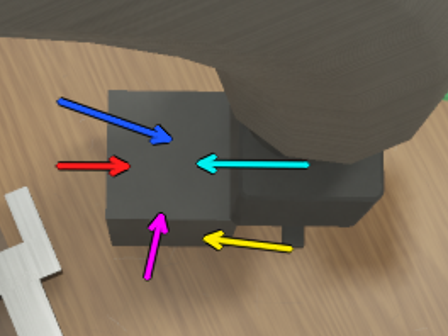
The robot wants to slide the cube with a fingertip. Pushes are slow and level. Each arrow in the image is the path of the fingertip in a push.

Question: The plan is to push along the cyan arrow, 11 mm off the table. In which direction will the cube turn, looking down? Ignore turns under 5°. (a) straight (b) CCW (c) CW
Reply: b
